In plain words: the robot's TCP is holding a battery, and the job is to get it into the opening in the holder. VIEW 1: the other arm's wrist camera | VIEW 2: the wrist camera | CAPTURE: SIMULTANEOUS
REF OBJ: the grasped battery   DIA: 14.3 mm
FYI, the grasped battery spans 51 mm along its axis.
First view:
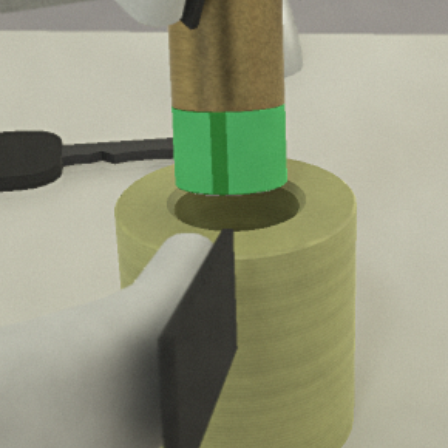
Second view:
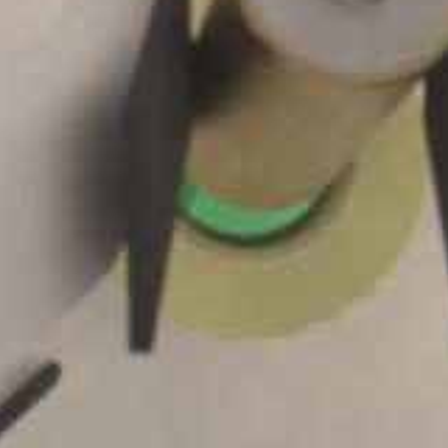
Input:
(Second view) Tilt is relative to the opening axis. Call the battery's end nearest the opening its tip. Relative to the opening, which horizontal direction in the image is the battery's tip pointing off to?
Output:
Left
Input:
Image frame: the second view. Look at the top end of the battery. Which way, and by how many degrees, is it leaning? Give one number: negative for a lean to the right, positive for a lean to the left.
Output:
-7.6°
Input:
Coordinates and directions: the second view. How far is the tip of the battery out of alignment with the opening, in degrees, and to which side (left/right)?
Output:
7.6 degrees, left
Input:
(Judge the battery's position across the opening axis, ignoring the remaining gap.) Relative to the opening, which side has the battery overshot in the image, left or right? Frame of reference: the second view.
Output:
Left
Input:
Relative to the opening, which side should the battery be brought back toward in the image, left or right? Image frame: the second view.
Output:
Right
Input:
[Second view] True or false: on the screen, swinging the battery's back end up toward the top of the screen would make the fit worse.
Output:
True
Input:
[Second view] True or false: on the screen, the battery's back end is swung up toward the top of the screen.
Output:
True
